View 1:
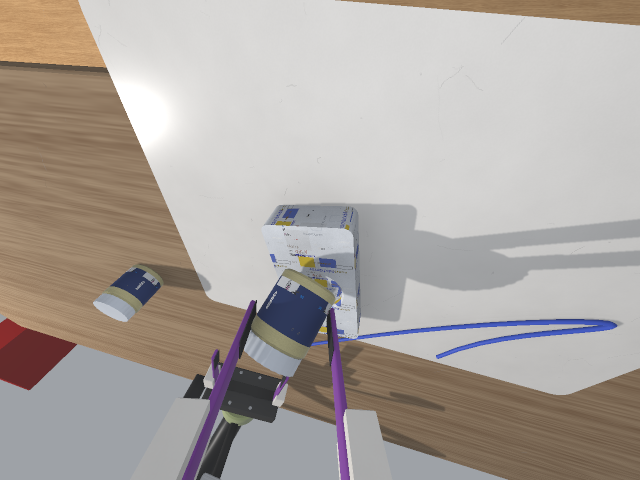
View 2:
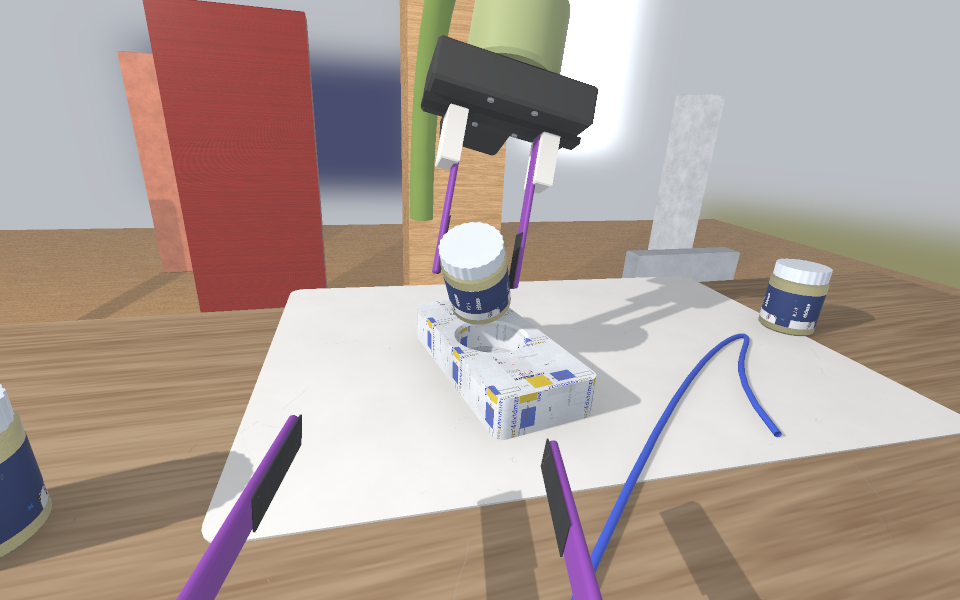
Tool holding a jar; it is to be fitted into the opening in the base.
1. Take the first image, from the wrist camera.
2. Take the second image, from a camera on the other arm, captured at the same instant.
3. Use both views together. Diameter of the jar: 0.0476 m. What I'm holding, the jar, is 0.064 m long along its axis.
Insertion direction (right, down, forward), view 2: [-0.05, 0.93, 0.36]
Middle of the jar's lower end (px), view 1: (311, 282)
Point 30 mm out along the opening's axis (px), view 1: (305, 319)
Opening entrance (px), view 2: (491, 335)
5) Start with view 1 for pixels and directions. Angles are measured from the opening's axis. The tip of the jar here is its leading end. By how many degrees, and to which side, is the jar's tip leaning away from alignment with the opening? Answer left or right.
11 degrees, right
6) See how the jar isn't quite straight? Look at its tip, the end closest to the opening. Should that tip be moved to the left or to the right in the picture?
Left
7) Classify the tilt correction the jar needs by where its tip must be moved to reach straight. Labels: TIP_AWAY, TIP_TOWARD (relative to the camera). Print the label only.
TIP_AWAY
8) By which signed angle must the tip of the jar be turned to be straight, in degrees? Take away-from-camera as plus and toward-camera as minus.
+29°
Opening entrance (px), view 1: (314, 291)
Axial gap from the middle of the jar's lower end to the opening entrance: 14.5 mm
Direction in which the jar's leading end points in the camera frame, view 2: [0.11, 0.62, 0.78]
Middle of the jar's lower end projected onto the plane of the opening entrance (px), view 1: (315, 269)
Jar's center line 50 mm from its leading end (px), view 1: (277, 340)
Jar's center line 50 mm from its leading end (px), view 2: (473, 258)
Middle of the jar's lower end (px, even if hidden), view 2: (481, 301)
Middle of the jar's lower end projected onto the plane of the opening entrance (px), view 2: (480, 318)
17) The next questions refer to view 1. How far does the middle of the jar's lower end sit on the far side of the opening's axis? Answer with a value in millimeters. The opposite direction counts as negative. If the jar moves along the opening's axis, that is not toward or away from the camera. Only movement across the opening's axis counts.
-30.8
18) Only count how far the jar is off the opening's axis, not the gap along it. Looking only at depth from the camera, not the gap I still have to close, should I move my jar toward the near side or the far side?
Toward the far side.
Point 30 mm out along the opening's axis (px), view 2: (494, 297)
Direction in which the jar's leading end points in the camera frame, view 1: [0.50, -0.82, 0.29]
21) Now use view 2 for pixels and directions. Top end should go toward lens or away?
away
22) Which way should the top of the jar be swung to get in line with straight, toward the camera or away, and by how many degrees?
Away from the camera, 30°
